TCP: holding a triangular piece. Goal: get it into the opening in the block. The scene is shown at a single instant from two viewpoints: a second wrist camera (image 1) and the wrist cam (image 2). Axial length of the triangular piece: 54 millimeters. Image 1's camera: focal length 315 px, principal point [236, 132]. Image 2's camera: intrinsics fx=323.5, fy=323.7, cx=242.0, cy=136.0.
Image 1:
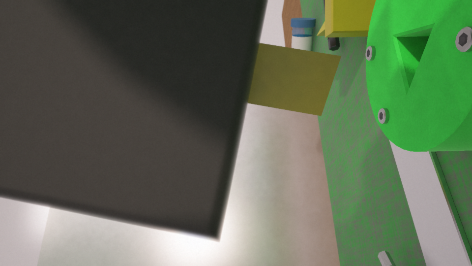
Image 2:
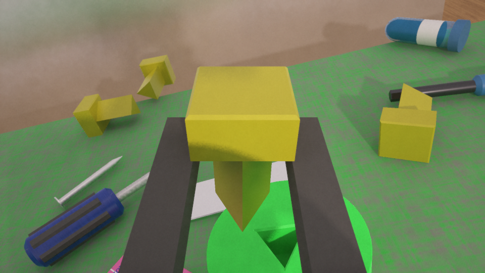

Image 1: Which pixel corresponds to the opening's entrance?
[409, 52]

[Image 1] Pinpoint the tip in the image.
[329, 78]

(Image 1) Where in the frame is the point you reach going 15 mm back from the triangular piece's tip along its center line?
[285, 71]

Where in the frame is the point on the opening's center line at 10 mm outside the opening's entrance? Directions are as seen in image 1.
[382, 52]

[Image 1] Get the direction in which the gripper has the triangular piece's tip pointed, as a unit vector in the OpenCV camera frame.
[0.98, 0.18, -0.07]

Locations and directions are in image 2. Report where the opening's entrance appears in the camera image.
[281, 239]

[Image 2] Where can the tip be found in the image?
[242, 204]

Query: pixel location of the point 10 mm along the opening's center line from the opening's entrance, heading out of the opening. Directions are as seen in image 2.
[278, 226]

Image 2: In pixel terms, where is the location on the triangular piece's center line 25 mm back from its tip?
[242, 158]

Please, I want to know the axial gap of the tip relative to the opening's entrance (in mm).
31.6

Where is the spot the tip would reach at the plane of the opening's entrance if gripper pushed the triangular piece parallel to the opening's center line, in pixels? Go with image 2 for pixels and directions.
[257, 248]

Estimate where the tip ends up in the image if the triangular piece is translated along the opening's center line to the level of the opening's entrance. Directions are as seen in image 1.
[421, 76]

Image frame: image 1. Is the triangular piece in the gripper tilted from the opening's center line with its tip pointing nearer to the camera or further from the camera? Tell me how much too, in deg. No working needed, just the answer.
7° nearer

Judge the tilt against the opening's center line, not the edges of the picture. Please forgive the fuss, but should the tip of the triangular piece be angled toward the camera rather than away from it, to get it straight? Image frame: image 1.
No

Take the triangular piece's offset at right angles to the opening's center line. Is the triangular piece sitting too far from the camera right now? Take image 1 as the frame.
No

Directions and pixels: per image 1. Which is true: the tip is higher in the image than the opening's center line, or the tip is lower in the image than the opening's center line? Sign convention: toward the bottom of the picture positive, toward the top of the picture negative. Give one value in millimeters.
8.4

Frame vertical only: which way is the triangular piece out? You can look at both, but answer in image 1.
Toward the bottom

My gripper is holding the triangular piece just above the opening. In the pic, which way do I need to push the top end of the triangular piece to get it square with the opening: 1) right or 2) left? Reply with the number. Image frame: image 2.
2

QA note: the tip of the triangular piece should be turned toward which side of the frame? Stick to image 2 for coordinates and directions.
Right

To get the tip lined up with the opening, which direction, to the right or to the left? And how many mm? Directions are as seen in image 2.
11.9 mm right

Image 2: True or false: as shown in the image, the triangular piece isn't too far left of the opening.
False
